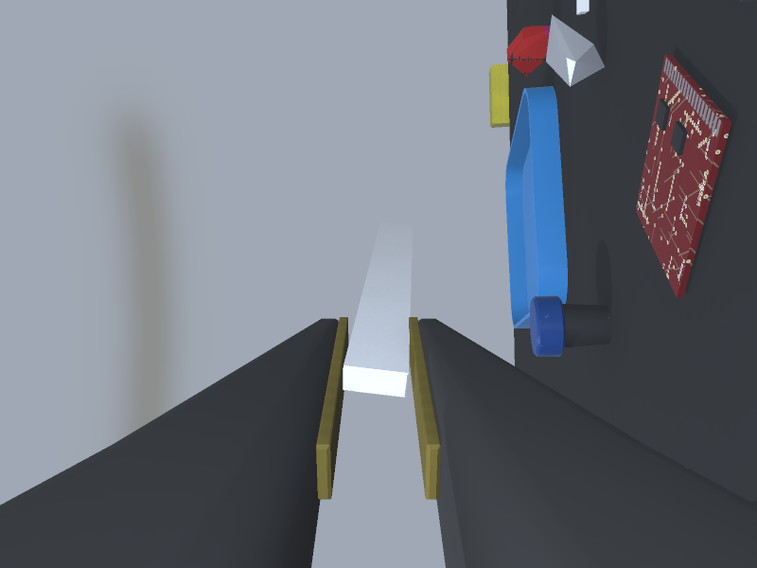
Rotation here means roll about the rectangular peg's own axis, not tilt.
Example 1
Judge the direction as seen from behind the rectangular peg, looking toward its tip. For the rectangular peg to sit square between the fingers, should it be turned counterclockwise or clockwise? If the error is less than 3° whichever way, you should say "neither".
Counterclockwise
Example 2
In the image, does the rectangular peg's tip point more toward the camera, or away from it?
Away
